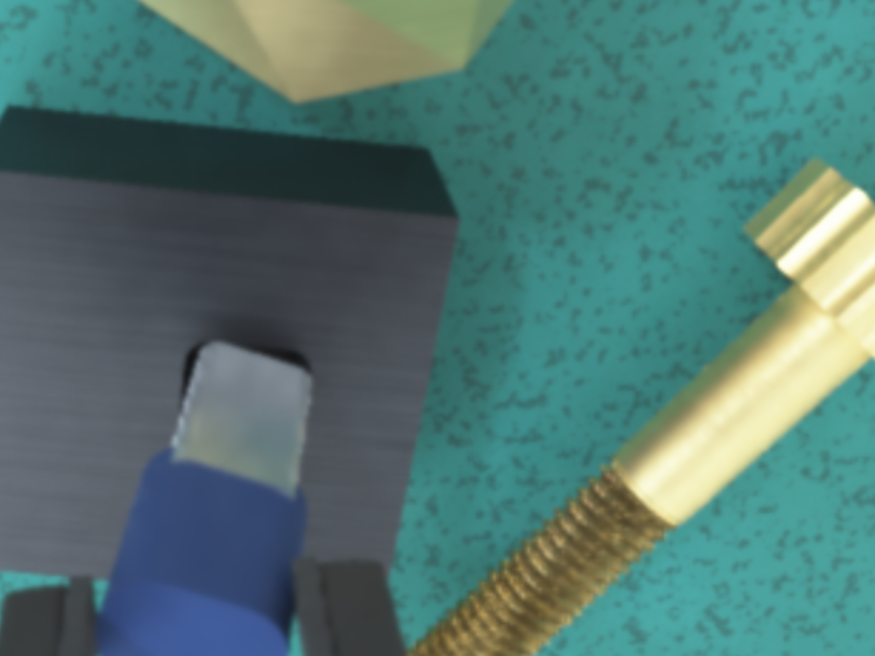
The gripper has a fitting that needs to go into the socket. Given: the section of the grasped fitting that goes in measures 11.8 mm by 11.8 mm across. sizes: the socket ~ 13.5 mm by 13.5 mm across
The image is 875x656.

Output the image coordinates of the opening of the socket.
[243, 405]
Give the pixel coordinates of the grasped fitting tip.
[244, 401]
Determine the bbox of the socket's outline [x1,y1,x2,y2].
[175, 339, 314, 467]
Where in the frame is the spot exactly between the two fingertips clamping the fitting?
[194, 592]
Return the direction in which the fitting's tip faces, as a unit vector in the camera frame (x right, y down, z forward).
[0.13, -0.62, 0.77]
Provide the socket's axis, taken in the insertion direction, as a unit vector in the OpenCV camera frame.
[0.02, -0.55, 0.84]
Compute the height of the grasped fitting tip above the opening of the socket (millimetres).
3 mm
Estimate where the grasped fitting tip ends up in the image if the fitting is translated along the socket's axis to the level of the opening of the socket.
[244, 389]
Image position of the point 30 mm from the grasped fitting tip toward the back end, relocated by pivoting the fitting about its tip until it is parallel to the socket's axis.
[246, 547]
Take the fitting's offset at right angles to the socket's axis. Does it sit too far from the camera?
No.
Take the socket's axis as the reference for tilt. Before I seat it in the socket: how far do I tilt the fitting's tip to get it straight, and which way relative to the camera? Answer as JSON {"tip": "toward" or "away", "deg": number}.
{"tip": "away", "deg": 5}
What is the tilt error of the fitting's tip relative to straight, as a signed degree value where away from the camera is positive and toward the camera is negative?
-5°
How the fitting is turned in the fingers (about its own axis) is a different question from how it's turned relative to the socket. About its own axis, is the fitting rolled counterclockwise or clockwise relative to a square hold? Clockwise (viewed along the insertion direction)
Clockwise
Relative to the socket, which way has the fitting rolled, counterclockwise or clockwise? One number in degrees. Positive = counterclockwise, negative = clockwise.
-11
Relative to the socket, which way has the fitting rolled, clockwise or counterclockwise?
Clockwise
